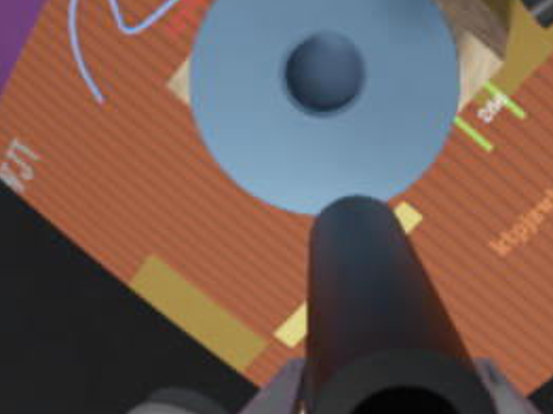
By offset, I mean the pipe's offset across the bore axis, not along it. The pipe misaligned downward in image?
Yes
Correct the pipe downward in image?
No
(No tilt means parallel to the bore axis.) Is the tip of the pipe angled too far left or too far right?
Too far left
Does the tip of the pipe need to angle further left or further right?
Further right
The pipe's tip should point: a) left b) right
b
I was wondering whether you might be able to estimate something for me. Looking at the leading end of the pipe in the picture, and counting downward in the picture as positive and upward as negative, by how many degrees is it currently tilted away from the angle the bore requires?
+4°
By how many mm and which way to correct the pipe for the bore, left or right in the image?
15.3 mm left
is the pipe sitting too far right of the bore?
yes
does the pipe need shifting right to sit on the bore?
no
